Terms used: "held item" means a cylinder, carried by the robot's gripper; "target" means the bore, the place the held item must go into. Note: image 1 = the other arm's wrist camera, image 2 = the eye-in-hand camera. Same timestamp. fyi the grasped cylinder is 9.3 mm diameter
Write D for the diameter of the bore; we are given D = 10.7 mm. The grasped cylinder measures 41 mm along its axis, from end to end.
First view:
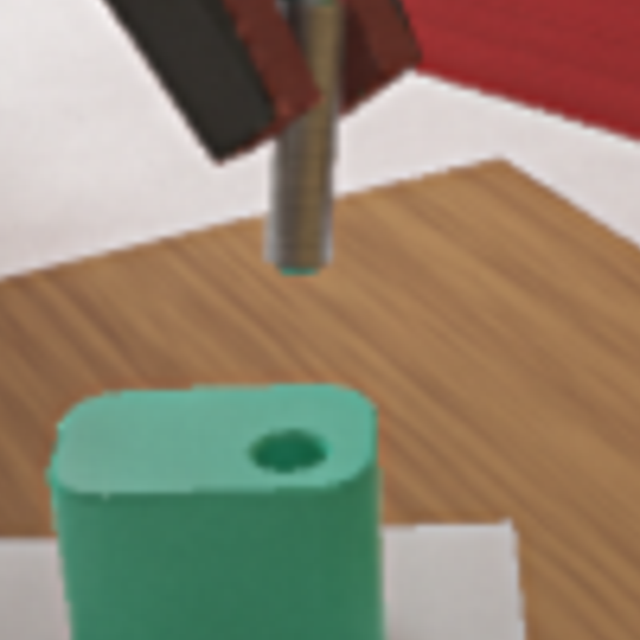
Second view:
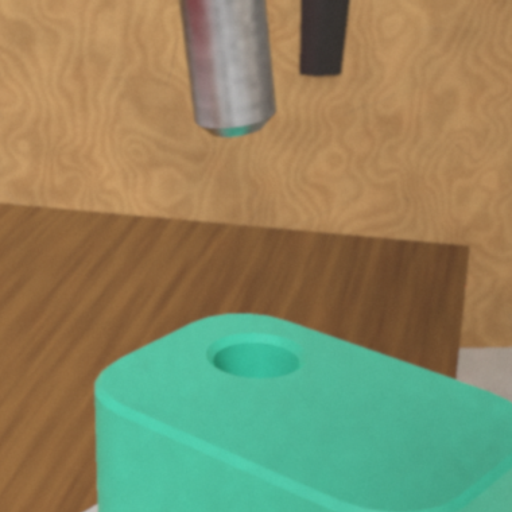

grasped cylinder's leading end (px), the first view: [297, 268]
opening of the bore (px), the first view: [289, 450]
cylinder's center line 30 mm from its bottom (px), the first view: [309, 62]
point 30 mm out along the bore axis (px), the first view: [276, 264]
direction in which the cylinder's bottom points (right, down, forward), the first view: [-0.08, 0.90, 0.43]
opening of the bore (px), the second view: [256, 354]
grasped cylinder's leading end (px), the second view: [236, 128]
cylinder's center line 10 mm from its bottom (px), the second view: [226, 38]
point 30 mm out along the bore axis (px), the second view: [267, 113]
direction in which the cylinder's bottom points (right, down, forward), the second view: [0.15, 0.86, 0.48]
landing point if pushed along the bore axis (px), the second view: [228, 353]
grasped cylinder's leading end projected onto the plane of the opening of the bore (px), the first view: [308, 443]
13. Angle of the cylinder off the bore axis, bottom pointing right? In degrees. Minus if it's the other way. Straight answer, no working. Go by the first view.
-7
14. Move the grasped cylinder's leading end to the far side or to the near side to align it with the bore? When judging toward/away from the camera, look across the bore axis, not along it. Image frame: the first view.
near side
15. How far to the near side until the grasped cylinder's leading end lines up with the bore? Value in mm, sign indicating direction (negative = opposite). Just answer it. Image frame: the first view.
2
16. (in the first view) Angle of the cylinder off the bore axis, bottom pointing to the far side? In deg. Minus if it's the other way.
-5
